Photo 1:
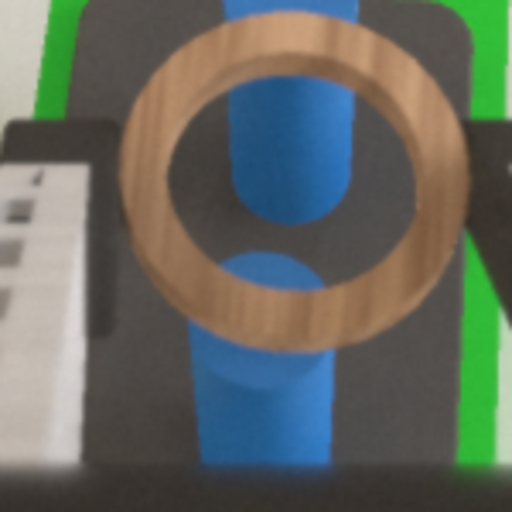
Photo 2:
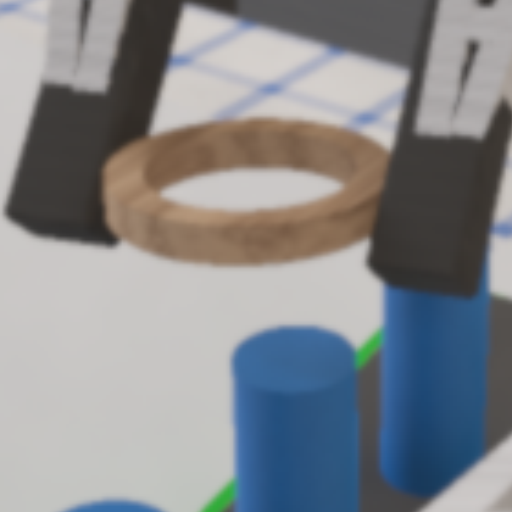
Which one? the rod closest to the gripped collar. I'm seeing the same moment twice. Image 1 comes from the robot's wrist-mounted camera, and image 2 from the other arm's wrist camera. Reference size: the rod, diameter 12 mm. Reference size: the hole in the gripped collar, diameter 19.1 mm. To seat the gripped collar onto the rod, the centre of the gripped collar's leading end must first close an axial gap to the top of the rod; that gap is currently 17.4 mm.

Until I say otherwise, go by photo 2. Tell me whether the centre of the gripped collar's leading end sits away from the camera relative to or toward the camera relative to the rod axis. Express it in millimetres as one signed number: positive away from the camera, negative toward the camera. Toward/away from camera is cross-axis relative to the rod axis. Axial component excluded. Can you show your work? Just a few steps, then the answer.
Photo 2: lower end at (253, 208), rod at (294, 357)
Photo 1: lower end at (291, 189), rod at (261, 318)
Let g be the gap along the axis, d the offset away from photo 2's camera, and s the offset to the right in photo 2
s ≈ -3.4 mm
In photo 2 it looks 13.7 mm out along the axis: 0.84 g + 0.55 d + 0.01 s = 13.7
In photo 1 it looks 9.6 mm out along the axis: 0.41 g - 0.83 d - 0.38 s = 9.6
Solving: g = 17.3 mm, d = -1.5 mm
Answer: -1.5

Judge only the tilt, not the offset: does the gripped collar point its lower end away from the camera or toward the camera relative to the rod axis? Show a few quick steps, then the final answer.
Lower end at (253, 208)
10 mm back along its center line: (248, 106)
If it were straight, that would be at (250, 110)
The difference has a component of 4.8 px away from the camera
At about 4.92 px/mm, that's 4.8 / 4.92 = 1.0 mm
Its top leans asin(1.0 / 10) = 6° that way, so its lower end points toward the camera
Answer: toward
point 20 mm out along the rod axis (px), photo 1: (258, 207)
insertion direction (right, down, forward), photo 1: [0.05, 0.53, 0.85]
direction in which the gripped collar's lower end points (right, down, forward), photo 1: [0.00, 0.45, 0.89]
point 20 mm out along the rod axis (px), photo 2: (291, 175)
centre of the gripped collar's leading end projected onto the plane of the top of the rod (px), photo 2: (258, 367)
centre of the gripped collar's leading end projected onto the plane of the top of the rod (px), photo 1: (291, 287)

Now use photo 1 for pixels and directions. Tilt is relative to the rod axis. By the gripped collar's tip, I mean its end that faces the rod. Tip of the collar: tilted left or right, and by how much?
Left by 3°
